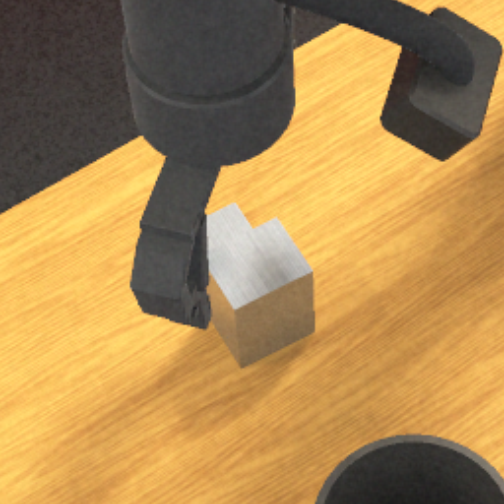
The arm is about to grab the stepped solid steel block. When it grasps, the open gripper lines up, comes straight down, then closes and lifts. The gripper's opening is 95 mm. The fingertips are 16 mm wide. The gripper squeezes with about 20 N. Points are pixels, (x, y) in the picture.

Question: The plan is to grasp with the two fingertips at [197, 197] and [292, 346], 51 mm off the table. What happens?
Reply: It's held firmly, and lifts cleanly.
